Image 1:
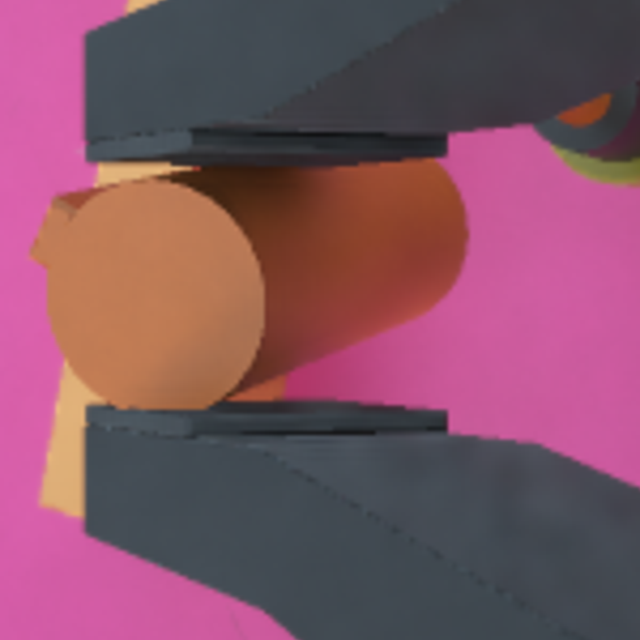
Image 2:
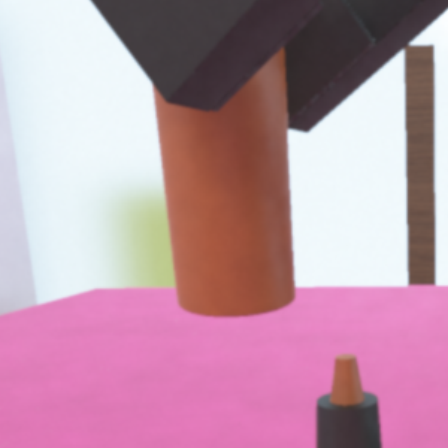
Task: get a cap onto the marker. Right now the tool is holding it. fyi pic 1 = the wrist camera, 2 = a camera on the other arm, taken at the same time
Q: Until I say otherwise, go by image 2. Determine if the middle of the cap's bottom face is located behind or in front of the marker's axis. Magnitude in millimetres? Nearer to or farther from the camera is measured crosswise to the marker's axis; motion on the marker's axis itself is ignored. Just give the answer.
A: 7 mm in front
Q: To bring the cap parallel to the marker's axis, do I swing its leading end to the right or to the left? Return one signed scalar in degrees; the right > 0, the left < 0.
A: 0
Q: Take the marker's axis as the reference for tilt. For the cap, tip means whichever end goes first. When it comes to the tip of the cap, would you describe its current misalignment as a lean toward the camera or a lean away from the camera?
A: Away
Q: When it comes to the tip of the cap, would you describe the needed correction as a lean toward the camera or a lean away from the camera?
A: Toward
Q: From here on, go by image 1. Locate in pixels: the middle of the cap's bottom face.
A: [374, 230]
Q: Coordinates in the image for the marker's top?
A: [551, 88]
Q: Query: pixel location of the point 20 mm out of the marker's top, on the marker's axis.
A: [470, 71]
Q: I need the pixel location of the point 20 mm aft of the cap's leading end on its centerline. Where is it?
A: [292, 256]
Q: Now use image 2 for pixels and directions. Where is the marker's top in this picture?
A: [345, 356]
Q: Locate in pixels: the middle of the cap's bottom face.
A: [238, 299]
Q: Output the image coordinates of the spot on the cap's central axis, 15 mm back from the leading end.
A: [229, 199]
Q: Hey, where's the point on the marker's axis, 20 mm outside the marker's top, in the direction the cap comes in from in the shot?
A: [341, 237]
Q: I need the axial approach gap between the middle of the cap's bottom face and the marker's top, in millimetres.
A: 12
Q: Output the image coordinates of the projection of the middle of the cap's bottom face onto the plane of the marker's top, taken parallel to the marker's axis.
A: [243, 373]
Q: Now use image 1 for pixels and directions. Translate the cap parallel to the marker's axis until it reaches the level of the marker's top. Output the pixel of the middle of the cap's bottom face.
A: [424, 233]
